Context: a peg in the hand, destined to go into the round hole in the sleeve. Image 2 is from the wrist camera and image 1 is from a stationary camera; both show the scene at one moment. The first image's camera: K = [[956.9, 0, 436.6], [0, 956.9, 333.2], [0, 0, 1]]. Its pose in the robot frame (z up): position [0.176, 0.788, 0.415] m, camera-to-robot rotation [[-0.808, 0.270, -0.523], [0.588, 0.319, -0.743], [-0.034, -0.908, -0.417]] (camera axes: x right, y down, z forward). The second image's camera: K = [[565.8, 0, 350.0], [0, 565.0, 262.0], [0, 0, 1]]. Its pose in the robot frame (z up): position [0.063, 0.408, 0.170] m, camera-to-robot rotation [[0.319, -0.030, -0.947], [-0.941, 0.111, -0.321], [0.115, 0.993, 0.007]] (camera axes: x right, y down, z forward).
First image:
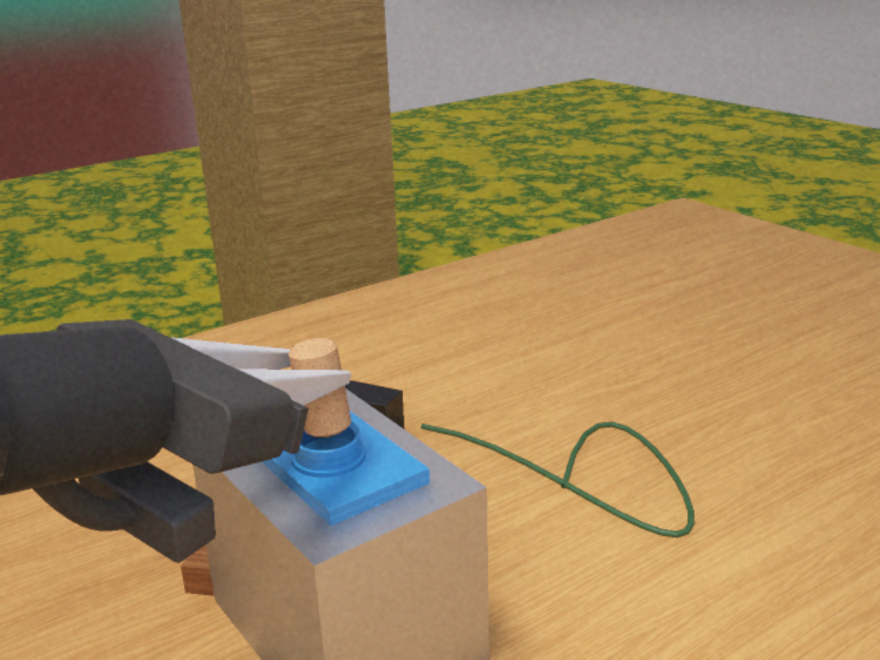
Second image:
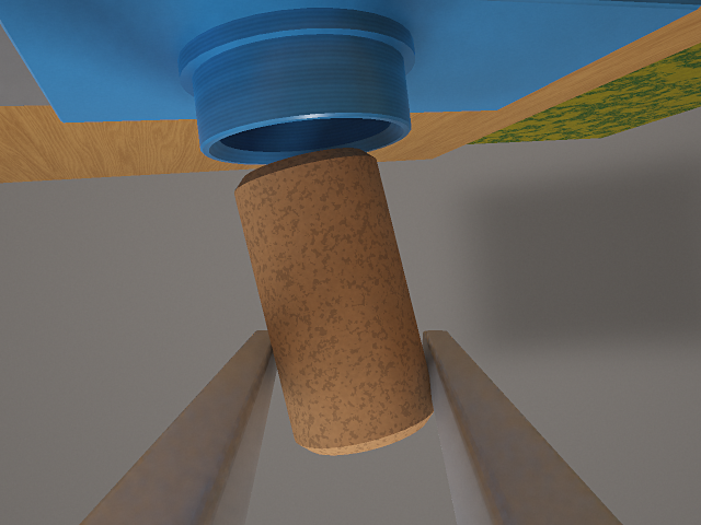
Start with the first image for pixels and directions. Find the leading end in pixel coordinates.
x=328, y=427

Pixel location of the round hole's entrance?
x=326, y=433

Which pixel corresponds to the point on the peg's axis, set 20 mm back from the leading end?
x=321, y=394

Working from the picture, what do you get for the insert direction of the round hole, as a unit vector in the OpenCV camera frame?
[0.03, 0.91, 0.42]

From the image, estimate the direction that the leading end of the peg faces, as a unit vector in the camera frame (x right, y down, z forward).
[0.14, 0.93, 0.35]

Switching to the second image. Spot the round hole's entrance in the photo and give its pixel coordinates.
x=307, y=144

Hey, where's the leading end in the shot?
x=303, y=166

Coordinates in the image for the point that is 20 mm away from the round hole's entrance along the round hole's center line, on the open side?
x=320, y=256

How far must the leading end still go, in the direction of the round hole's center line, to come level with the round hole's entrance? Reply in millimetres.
3.8 mm

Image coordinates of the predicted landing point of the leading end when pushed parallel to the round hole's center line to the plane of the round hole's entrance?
x=300, y=145

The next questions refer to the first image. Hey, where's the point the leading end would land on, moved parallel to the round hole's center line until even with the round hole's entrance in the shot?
x=329, y=433

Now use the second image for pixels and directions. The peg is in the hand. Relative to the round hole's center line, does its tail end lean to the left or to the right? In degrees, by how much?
7° right

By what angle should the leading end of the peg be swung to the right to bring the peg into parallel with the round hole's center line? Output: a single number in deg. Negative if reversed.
7

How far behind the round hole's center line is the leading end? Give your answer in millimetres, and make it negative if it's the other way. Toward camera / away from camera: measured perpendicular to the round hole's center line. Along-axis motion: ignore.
0.7

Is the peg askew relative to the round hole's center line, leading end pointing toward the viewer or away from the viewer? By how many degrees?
1° away

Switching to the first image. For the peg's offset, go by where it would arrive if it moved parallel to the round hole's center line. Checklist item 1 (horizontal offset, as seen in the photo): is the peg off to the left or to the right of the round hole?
Right

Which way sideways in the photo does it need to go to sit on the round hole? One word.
left
